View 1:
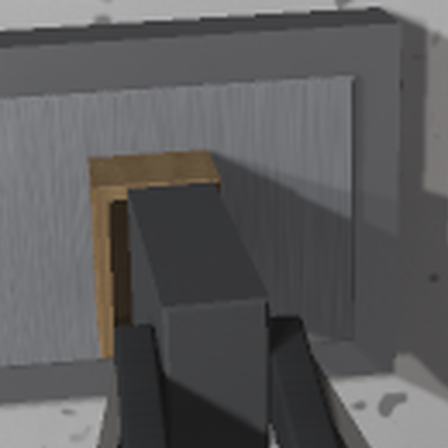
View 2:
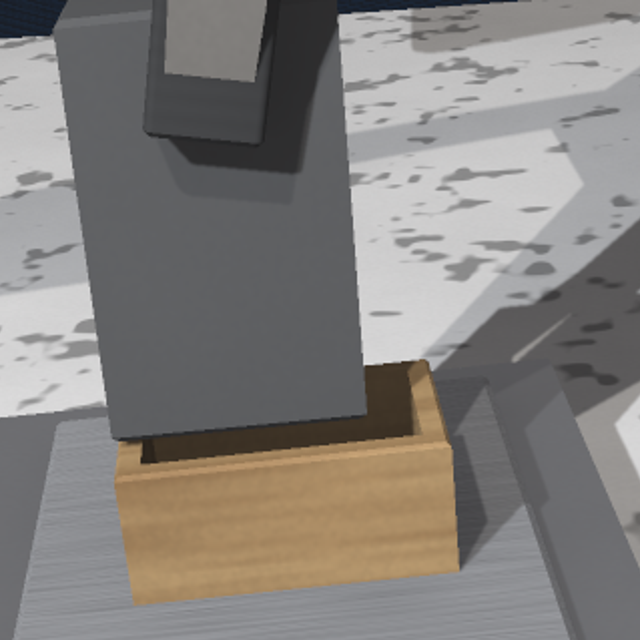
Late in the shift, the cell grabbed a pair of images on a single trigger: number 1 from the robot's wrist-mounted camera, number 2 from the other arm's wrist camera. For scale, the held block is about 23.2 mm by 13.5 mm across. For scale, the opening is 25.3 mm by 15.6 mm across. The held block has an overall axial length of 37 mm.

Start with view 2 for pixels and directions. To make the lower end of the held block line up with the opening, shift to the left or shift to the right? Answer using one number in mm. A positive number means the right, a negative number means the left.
4

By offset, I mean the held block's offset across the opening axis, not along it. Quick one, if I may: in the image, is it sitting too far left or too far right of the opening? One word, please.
left

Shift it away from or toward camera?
Toward

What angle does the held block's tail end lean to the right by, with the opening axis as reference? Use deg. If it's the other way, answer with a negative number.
1

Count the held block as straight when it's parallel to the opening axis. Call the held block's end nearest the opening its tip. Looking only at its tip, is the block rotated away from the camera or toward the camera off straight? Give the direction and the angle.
Toward the camera, 2°

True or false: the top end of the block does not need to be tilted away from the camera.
True

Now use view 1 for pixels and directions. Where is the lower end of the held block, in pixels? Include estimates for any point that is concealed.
[172, 251]

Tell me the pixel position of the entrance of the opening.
[160, 271]

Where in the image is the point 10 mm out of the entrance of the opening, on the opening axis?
[167, 302]

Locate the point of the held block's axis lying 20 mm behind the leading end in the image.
[194, 316]

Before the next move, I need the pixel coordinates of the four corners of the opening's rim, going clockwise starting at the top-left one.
[107, 201], [206, 194], [210, 338], [114, 346]

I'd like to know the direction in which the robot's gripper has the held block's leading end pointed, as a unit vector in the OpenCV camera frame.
[-0.10, -0.24, 0.96]

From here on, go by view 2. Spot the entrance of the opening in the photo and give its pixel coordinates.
[278, 415]

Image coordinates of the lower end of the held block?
[239, 405]

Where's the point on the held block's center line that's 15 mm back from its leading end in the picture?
[222, 250]

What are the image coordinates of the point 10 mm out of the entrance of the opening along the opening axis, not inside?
[267, 313]

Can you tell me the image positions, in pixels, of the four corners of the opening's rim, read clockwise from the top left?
[146, 396], [406, 368], [422, 434], [140, 465]

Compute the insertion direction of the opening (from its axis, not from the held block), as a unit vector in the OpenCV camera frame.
[0.11, 0.87, 0.48]

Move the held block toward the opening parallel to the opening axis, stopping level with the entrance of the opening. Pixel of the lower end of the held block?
[239, 410]

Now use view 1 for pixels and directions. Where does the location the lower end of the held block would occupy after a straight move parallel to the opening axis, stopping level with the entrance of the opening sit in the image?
[171, 249]

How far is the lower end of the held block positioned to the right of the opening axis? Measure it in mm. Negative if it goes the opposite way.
3

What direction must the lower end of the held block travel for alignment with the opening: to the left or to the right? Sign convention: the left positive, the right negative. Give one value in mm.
3

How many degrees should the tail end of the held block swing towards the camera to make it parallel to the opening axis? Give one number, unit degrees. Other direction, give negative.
1
